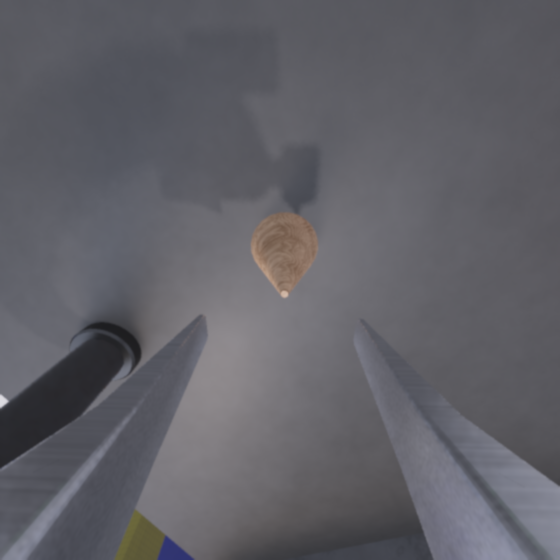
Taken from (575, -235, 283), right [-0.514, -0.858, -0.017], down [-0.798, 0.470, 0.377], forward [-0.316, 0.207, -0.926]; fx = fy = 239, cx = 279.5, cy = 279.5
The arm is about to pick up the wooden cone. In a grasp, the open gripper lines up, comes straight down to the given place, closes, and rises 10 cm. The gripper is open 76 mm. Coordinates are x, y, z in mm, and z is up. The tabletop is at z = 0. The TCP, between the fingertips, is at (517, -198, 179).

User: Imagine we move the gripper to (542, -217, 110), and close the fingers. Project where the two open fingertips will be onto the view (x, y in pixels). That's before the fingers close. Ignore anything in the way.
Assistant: (234, 236) and (338, 239)

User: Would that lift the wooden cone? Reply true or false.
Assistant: false

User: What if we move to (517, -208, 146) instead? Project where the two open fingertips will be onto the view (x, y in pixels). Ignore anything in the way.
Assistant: (234, 290) and (354, 293)

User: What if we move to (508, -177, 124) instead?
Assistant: (213, 306) and (313, 308)
